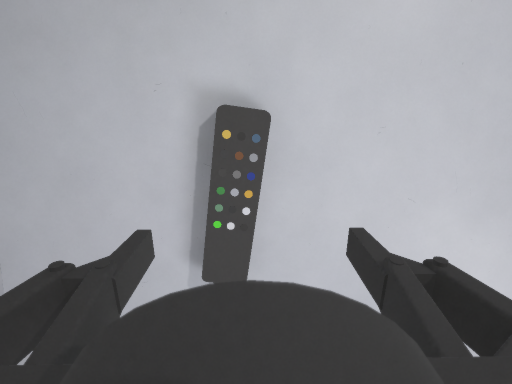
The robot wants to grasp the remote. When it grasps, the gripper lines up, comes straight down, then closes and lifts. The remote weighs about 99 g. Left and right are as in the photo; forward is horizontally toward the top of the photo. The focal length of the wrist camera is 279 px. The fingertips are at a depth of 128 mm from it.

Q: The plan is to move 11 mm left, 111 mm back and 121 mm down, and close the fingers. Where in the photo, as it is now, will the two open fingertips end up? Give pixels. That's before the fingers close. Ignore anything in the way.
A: (194, 282) and (284, 281)

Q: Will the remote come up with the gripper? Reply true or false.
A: false
